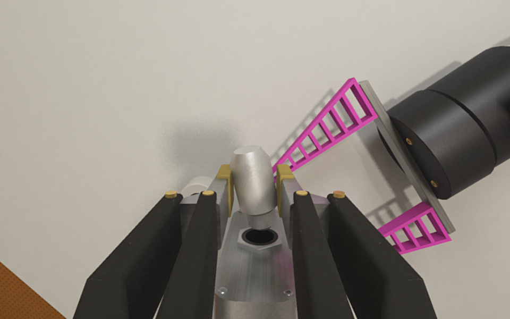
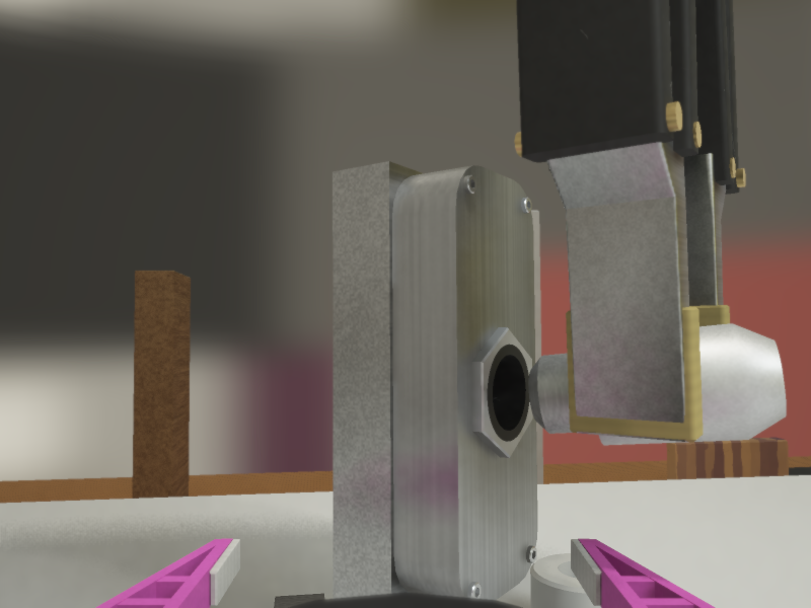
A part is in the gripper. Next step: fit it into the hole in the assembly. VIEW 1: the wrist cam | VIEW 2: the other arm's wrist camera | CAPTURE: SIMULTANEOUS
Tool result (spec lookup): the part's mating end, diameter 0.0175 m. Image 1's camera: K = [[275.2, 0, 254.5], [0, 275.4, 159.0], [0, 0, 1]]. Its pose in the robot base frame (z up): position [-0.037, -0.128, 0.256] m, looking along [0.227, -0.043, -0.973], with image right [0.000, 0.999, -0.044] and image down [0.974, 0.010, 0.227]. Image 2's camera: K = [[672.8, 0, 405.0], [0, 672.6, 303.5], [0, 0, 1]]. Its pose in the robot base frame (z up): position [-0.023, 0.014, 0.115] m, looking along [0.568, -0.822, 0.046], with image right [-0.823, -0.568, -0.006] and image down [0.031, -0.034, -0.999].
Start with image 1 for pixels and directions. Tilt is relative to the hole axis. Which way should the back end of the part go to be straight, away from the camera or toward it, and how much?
Away from the camera, 5 degrees.
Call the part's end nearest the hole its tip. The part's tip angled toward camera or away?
away
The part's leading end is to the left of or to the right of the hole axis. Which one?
Right
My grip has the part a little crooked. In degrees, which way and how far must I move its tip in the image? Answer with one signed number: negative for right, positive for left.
11°
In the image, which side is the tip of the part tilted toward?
Right
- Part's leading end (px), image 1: x=263, y=224
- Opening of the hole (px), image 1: x=259, y=235
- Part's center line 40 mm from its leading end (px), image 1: x=250, y=164
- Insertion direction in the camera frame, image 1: [0.00, 0.97, 0.23]
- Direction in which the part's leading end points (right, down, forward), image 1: [0.20, 0.93, 0.31]
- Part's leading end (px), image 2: x=535, y=394
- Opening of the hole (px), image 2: x=509, y=392
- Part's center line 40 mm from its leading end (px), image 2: x=729, y=381
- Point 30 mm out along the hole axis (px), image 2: x=639, y=398
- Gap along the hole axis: 0.75 cm
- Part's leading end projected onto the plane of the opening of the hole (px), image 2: x=505, y=393
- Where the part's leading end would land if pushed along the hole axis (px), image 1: x=263, y=235
